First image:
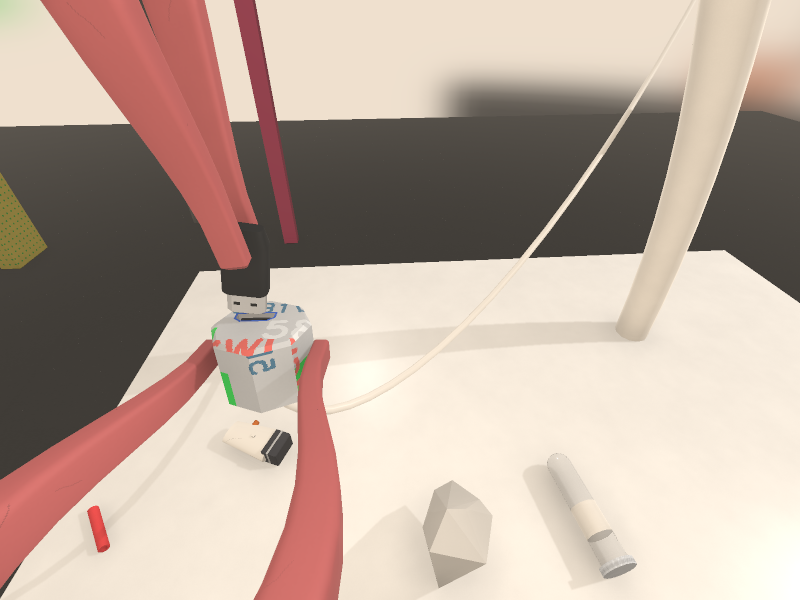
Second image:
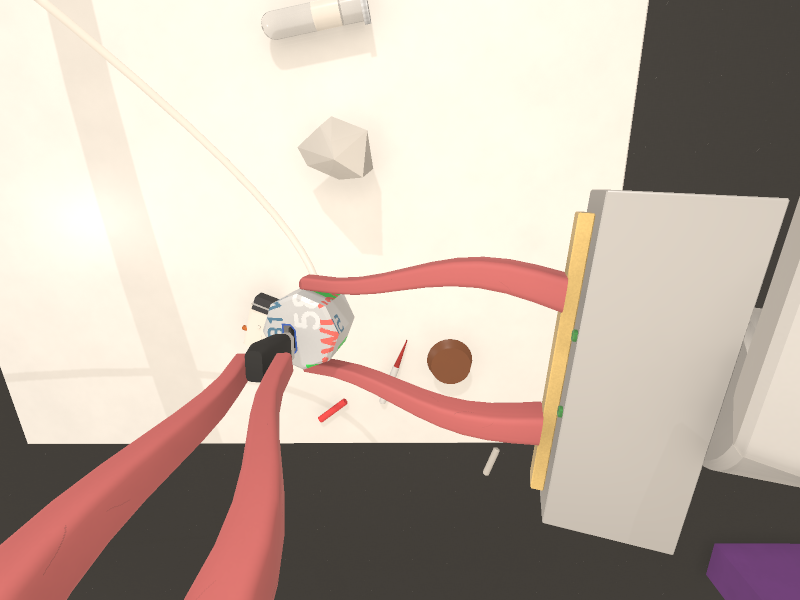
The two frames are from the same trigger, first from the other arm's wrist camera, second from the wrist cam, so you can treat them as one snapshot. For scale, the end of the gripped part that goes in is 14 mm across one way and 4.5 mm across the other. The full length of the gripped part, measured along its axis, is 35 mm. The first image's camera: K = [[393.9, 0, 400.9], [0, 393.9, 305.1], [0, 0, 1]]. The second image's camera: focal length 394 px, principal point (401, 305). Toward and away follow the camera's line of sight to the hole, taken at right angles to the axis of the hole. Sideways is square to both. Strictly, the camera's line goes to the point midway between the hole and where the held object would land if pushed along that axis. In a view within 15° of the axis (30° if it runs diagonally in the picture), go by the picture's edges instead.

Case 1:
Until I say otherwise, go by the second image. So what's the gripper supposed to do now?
Tilt the gripped part's back end 6 degrees down in the image and 8 degrees away from the camera, pivoting on its tip. Shift the gripped part 2.6 mm up in the image. Then push it straight in.
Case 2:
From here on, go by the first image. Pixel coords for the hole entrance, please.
(255, 316)
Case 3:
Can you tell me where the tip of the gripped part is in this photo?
(247, 310)
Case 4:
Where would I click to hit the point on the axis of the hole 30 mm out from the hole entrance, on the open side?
(240, 245)
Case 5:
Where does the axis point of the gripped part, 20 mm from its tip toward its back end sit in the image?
(245, 264)
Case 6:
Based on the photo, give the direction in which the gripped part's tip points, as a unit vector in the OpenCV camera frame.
[-0.18, 0.84, 0.52]
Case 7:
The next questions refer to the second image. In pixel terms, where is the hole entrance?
(289, 339)
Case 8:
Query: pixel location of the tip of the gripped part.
(289, 347)
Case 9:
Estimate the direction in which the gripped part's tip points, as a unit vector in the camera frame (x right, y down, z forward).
[0.12, -0.11, 0.99]
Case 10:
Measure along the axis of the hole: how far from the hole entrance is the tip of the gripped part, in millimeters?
4.1 mm
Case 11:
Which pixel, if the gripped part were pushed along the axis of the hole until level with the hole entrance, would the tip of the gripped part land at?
(293, 344)
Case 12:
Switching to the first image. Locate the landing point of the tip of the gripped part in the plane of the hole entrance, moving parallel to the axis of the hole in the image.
(248, 319)
